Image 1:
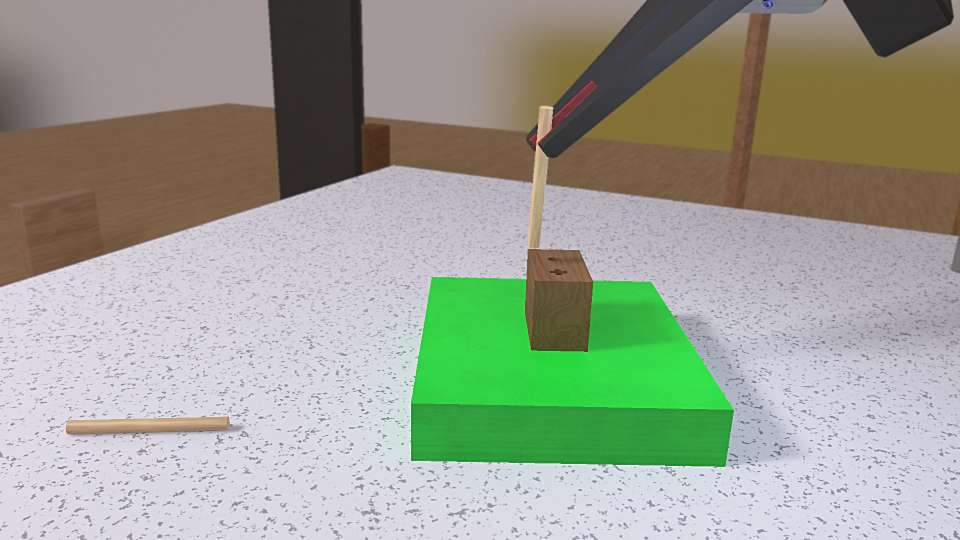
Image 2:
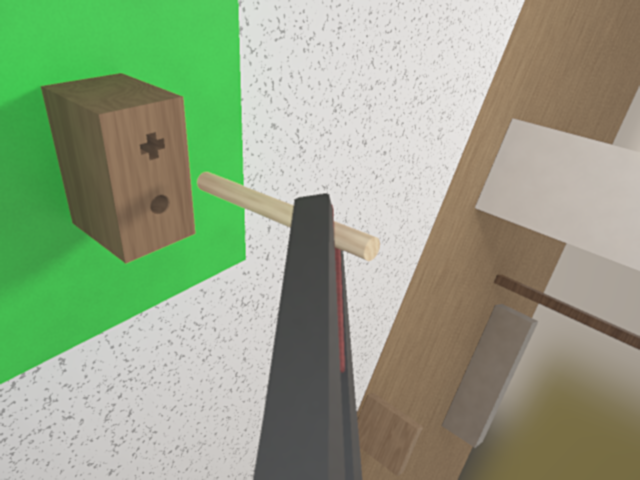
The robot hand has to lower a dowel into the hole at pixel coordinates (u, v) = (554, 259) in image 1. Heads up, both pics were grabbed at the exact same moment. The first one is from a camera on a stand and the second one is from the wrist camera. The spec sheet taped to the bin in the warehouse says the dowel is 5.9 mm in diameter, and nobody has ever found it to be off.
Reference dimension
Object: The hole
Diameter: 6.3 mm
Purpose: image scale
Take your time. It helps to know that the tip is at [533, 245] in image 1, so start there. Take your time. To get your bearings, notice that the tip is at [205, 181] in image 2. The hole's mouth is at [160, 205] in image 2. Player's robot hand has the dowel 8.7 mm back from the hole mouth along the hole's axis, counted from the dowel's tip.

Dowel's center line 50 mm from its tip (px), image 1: [543, 142]
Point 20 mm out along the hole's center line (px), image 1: [556, 219]
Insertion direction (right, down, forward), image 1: [-0.03, 0.94, 0.33]
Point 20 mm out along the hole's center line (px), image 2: [199, 228]
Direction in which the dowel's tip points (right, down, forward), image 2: [-0.72, -0.31, 0.62]
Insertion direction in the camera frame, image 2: [-0.74, -0.38, 0.55]
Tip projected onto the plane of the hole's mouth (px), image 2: [188, 172]
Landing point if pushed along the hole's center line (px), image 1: [532, 263]

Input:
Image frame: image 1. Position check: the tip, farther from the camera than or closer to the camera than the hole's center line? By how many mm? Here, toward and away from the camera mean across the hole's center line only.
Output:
Closer, 8.8 mm

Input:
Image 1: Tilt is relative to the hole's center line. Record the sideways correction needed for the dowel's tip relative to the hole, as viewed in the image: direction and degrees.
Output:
Right, 2°

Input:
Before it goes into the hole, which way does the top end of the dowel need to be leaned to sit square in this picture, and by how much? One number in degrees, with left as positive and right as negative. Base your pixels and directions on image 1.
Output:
2°

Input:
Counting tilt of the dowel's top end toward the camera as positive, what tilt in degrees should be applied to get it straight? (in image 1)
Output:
-5°
